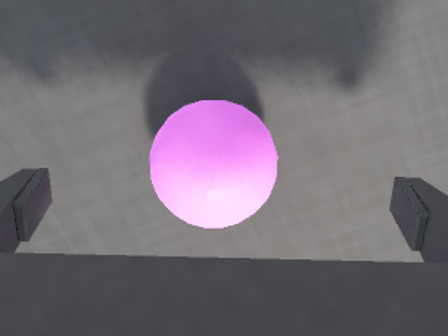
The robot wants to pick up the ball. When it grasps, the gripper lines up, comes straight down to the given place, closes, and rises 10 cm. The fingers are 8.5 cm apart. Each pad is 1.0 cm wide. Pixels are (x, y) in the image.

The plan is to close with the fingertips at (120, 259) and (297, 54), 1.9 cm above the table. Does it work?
Yes
